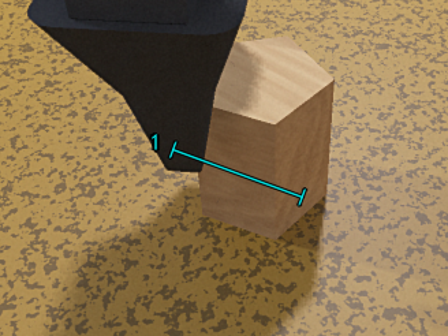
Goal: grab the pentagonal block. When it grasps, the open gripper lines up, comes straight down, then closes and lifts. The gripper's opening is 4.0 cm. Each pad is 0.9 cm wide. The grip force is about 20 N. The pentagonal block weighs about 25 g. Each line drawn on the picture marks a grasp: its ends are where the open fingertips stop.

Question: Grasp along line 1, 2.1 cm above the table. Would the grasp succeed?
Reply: Yes
